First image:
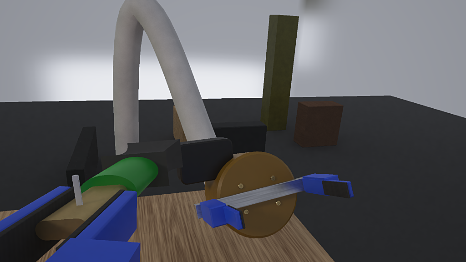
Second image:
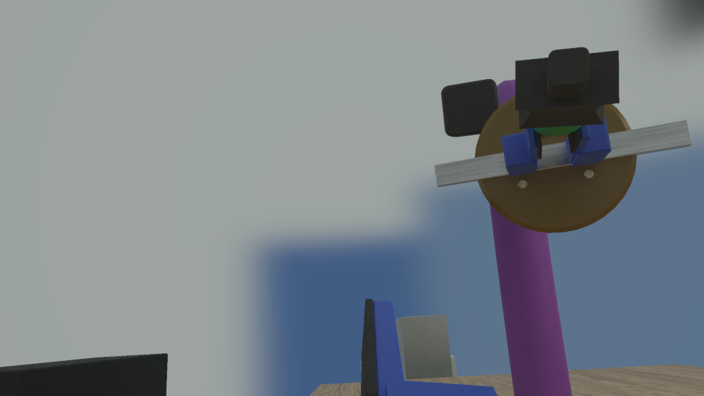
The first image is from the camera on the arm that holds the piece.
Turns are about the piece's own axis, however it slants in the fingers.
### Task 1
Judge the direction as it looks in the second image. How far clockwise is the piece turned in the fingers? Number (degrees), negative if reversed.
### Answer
8.4
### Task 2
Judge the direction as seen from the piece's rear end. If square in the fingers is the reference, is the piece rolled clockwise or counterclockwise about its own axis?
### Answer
counterclockwise
